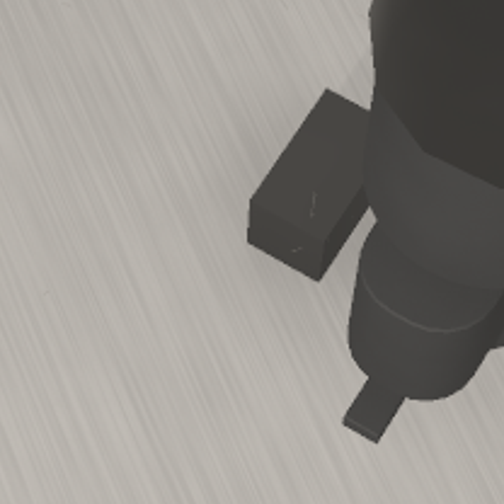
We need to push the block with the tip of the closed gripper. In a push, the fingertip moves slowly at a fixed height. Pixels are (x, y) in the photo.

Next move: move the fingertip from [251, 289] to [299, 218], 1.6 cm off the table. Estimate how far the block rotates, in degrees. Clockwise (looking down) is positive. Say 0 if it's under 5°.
0
